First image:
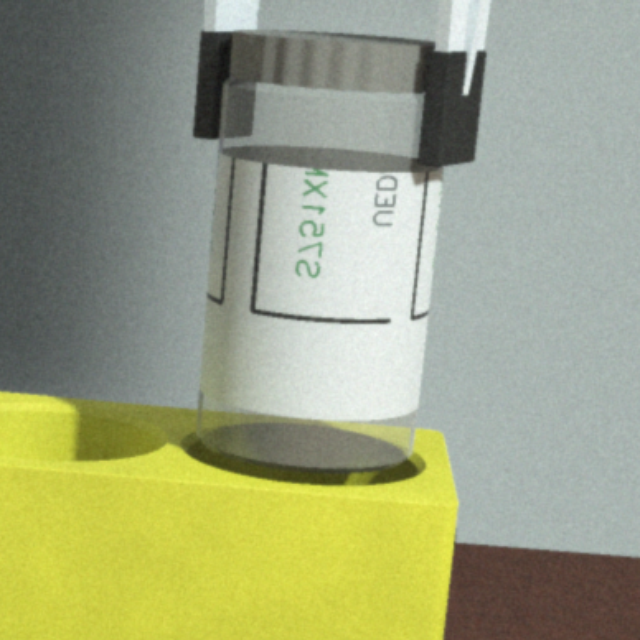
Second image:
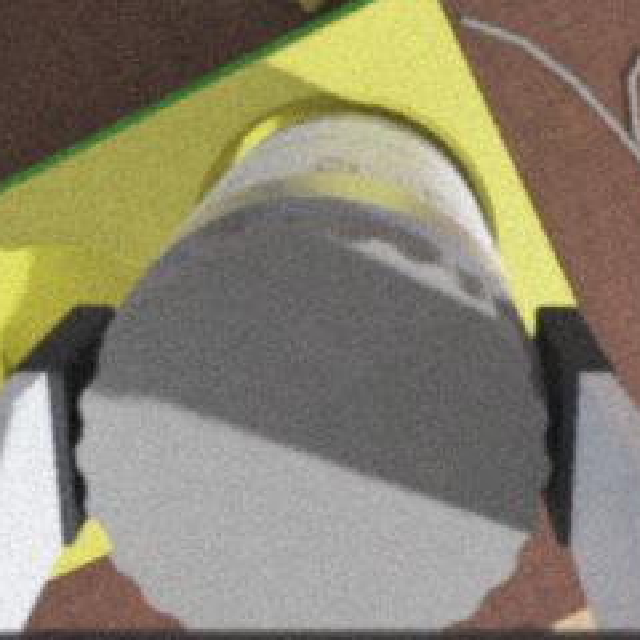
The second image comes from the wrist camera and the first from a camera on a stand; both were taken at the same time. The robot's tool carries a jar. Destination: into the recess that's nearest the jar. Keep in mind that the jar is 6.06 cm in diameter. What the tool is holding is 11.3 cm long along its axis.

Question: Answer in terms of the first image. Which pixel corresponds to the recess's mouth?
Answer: x=302, y=453
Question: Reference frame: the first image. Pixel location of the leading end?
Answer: x=303, y=447
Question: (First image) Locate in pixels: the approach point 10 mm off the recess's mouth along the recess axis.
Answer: x=305, y=418
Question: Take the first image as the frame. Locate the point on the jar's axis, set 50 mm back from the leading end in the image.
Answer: x=319, y=270
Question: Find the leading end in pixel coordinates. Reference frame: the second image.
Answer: x=344, y=250
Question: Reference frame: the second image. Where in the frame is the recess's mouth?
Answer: x=344, y=249
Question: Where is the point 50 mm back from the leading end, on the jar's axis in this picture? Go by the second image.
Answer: x=334, y=315
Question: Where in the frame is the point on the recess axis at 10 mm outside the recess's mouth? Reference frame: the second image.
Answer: x=342, y=259
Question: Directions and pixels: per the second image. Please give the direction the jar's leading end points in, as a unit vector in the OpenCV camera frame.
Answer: [0.00, -0.30, 0.95]
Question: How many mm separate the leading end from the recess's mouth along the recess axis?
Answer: 1.8 mm
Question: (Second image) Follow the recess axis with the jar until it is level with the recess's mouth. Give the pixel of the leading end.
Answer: x=344, y=249
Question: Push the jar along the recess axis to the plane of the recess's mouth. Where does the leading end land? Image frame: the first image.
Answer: x=302, y=453
